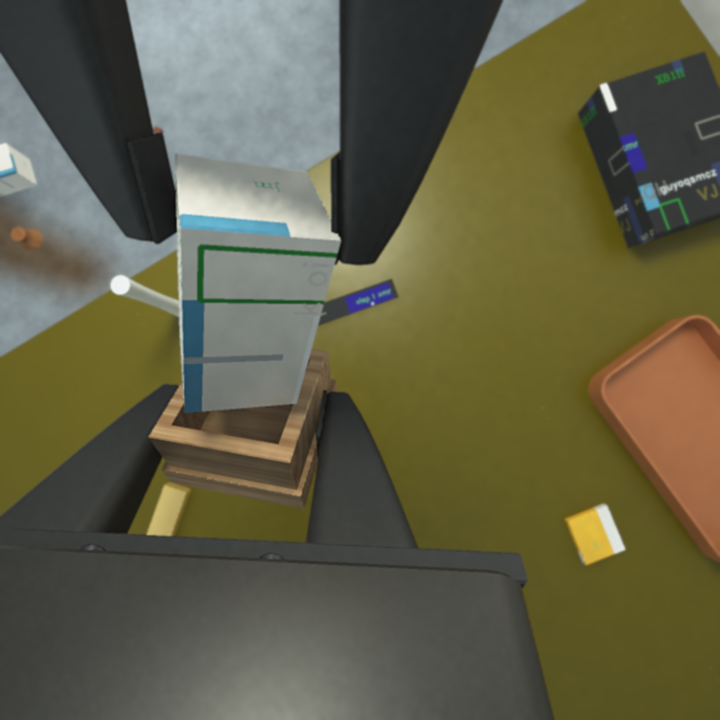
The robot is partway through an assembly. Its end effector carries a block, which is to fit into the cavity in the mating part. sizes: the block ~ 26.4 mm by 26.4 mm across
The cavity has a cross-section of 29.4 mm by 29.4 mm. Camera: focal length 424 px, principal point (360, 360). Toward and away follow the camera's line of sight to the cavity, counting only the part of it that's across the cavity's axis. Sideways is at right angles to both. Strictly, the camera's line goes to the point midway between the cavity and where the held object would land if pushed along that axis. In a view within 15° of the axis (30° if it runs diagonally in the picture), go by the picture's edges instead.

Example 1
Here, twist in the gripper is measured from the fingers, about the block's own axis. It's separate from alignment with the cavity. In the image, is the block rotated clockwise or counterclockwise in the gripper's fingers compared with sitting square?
counterclockwise

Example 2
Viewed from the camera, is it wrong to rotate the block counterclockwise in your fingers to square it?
Yes

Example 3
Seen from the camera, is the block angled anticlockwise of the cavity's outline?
Yes

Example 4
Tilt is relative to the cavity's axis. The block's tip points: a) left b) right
a

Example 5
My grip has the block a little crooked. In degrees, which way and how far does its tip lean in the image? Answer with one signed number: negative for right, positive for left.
16°
